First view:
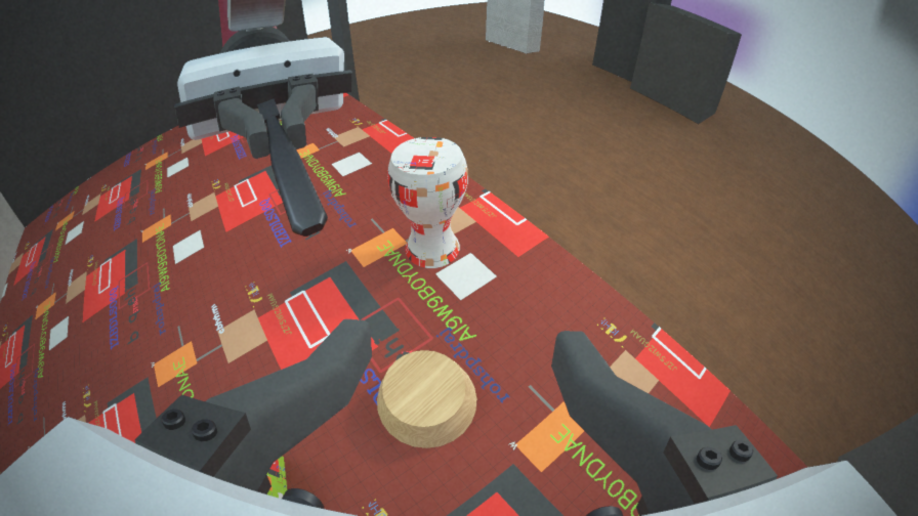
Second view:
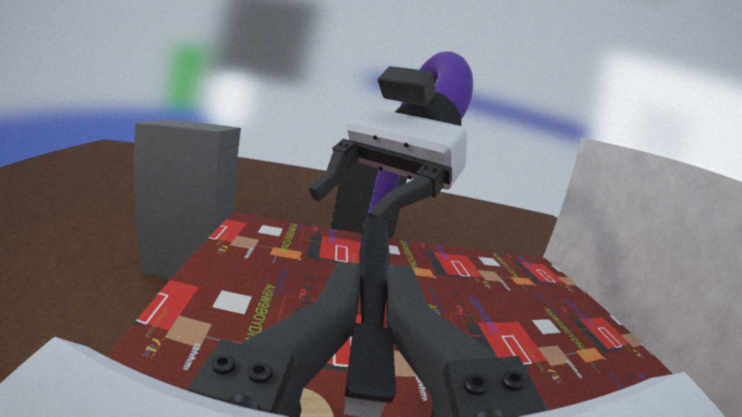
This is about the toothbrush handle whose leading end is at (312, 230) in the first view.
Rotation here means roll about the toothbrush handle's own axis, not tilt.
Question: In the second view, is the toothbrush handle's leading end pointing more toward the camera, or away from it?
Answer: away
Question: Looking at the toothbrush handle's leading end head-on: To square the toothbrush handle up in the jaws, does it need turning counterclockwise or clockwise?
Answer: clockwise
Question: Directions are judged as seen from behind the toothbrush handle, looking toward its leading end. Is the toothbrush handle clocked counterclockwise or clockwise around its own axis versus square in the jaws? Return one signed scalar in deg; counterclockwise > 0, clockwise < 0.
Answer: -9
